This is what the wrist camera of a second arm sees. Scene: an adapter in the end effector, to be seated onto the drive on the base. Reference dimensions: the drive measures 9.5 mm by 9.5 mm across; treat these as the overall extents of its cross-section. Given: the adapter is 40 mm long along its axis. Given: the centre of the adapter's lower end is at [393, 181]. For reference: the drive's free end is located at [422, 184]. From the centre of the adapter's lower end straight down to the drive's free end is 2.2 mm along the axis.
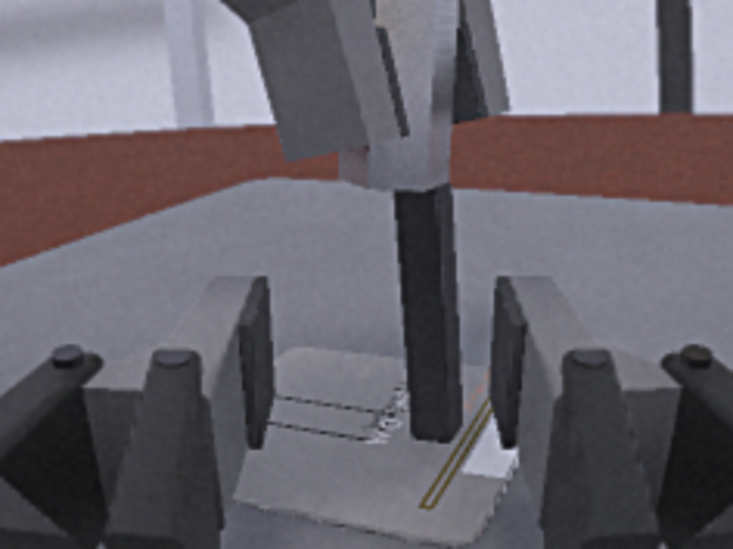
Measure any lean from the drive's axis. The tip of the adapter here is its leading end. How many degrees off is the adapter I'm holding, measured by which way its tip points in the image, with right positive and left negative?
-7°
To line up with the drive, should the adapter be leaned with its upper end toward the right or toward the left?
Its upper end should be leaned toward the left.
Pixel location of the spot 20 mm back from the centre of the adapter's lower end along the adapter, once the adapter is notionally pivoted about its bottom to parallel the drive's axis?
[385, 77]
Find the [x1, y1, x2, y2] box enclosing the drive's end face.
[395, 179, 449, 189]
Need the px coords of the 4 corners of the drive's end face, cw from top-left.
[395, 188], [411, 179], [449, 180], [435, 189]
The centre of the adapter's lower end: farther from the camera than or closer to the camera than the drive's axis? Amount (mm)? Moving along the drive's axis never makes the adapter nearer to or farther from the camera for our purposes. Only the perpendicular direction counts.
Can't tell exactly from this view: probably between 13 mm closer and 1 mm closer. I'd look again from closer, or from another side.
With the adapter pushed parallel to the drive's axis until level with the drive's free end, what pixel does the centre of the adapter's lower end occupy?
[393, 192]
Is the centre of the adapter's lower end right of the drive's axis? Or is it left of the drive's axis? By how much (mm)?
6 mm left
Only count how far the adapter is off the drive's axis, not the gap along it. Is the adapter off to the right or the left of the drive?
It's off to the left.
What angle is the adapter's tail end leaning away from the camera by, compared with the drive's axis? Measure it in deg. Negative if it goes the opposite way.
2
